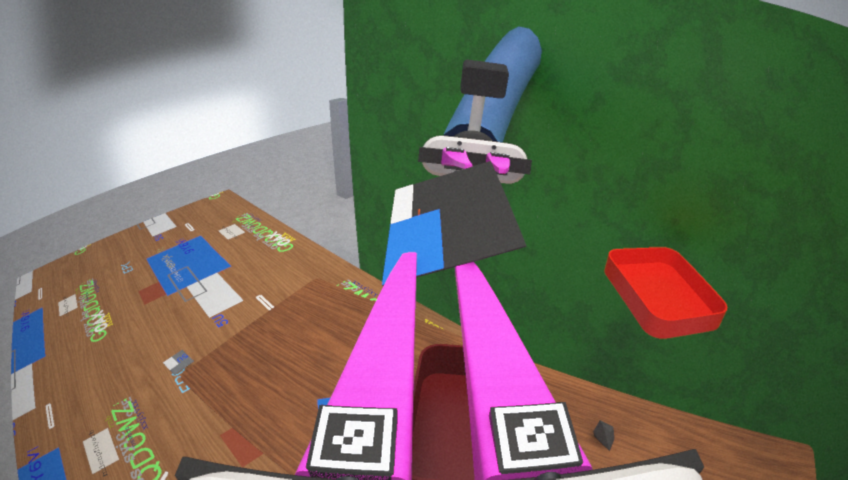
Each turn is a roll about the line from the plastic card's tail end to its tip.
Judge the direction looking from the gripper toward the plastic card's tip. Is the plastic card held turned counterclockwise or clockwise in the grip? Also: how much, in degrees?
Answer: 19° counterclockwise
